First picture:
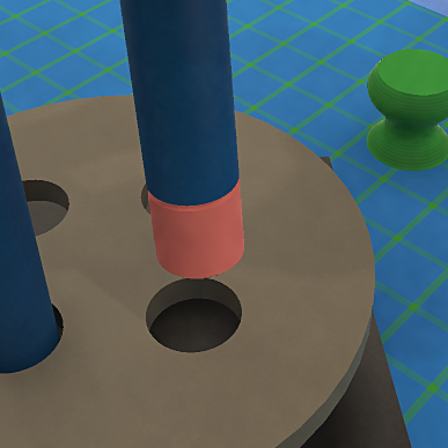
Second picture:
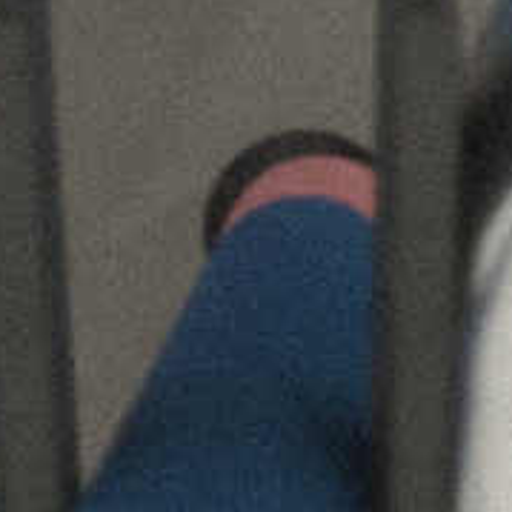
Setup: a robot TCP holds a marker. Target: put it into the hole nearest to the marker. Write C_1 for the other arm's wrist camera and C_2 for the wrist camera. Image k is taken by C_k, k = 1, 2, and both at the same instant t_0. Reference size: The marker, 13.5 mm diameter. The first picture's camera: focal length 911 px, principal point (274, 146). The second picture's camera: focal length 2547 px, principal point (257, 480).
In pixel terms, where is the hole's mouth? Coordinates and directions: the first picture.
(193, 313)

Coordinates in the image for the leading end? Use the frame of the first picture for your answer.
(201, 253)

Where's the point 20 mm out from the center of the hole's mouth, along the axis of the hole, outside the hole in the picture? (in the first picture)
(186, 227)

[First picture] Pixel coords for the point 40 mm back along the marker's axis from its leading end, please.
(175, 16)

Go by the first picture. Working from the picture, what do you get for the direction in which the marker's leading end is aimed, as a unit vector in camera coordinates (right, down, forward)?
[0.04, 0.83, 0.56]

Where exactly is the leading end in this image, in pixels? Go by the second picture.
(321, 247)

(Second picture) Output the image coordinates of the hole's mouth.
(304, 231)

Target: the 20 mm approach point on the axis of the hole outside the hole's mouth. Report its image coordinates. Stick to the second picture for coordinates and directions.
(315, 290)

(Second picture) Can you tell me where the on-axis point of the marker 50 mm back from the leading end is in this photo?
(250, 454)

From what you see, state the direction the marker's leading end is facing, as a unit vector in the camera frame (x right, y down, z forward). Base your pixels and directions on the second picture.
[0.10, -0.30, 0.95]

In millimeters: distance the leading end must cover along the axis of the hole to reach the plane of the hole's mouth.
14.4 mm

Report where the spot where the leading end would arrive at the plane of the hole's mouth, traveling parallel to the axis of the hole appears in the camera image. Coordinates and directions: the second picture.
(313, 208)

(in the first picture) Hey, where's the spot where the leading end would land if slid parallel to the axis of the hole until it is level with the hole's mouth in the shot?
(205, 314)

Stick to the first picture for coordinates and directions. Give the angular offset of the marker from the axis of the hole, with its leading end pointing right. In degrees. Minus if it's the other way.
1

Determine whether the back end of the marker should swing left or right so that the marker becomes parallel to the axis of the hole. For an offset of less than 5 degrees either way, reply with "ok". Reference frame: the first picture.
ok

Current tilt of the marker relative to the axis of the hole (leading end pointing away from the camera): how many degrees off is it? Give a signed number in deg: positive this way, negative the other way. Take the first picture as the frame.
-7

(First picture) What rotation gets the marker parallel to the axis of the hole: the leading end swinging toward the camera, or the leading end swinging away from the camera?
Away

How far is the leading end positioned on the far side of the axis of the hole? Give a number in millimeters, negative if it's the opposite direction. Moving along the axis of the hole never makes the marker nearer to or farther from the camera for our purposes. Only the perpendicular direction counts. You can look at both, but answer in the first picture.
-0.4

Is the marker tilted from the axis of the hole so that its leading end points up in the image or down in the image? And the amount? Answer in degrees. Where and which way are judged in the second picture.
Up, 1 degree
